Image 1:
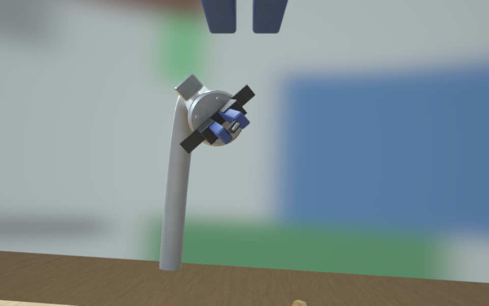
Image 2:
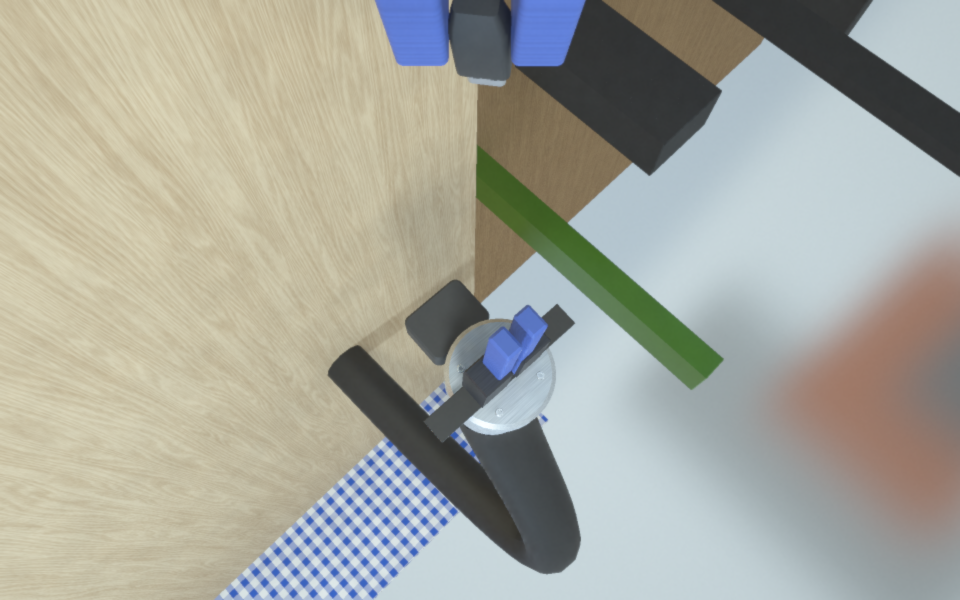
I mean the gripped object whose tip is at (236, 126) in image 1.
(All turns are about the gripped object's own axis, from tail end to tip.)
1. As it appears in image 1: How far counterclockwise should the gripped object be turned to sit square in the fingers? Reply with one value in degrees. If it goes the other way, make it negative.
-8.6
